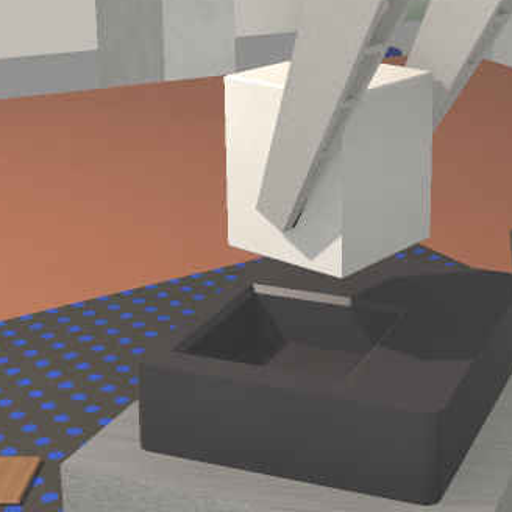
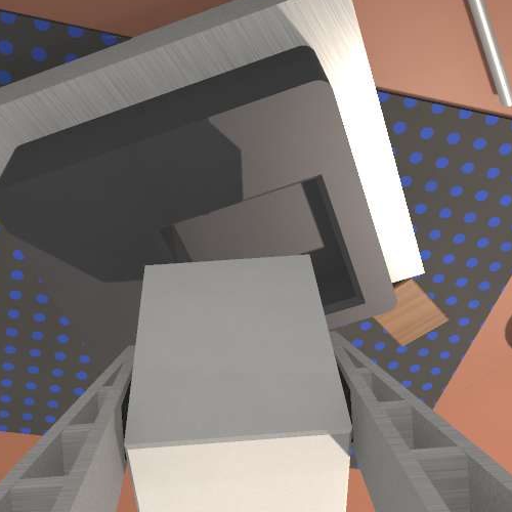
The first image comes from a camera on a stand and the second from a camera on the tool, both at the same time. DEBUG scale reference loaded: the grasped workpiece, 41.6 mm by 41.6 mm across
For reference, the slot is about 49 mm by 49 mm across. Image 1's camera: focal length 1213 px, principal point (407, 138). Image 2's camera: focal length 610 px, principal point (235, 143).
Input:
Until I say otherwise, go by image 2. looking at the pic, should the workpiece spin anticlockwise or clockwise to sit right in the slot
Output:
anticlockwise
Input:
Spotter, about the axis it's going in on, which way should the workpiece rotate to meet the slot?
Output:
Counterclockwise
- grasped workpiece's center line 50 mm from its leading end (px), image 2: (242, 504)
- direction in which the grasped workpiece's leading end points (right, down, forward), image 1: [-0.02, 0.96, 0.26]
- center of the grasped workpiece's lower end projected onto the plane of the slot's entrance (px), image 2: (227, 259)
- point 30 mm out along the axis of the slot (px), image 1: (294, 230)
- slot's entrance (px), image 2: (262, 268)
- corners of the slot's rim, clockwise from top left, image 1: (180, 348), (255, 286), (402, 308), (343, 376)
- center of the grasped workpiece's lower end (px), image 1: (330, 242)
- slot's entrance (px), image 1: (295, 327)
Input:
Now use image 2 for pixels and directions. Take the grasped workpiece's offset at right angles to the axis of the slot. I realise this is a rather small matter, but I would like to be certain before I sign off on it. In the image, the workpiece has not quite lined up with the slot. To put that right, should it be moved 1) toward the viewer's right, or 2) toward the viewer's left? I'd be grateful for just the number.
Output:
1
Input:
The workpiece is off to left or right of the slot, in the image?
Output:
Left
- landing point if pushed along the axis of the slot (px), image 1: (330, 319)
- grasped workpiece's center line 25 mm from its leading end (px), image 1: (330, 160)
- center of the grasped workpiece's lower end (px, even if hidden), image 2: (231, 318)
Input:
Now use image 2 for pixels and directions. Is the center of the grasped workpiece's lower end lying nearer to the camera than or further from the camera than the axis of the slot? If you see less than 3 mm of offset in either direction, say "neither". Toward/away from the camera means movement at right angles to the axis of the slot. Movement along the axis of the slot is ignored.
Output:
nearer
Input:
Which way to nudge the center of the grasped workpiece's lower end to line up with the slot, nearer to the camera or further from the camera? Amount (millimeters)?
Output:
further, 4.9 mm
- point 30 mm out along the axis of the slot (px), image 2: (272, 343)
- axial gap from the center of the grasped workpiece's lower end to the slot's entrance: 24.4 mm
